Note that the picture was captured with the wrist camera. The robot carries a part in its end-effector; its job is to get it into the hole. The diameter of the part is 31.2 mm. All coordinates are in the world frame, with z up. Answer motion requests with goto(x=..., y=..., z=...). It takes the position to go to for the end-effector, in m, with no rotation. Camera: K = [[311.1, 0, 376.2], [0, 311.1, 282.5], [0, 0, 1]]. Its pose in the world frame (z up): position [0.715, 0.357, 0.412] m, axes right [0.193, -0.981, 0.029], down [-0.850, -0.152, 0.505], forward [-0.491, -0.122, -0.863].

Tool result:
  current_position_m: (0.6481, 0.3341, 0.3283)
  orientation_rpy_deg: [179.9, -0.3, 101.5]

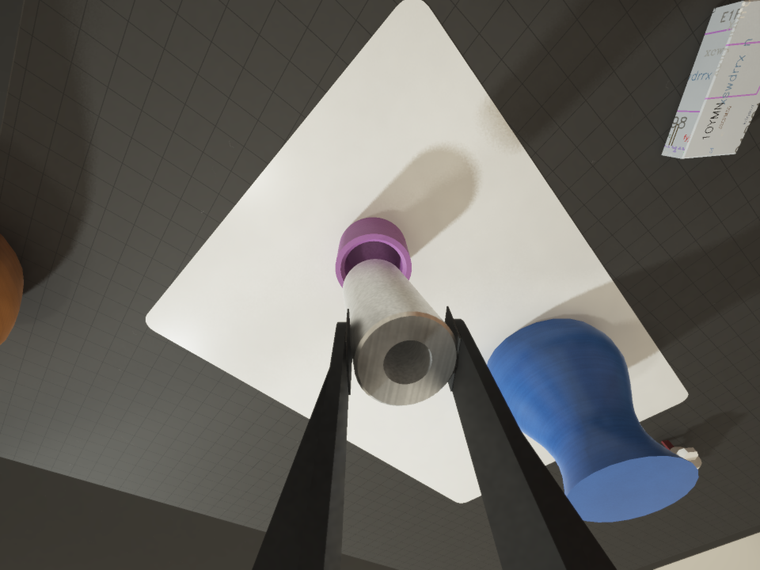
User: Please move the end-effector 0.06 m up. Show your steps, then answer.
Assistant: Now at (0.6481, 0.3341, 0.3283)
Move by (0.0000, 0.0000, 0.0600)
x: 0.6481 + 0.0000 = 0.6481
y: 0.3341 + 0.0000 = 0.3341
z: 0.3283 + 0.0600 = 0.3883
Answer: goto(x=0.6481, y=0.3341, z=0.3883)
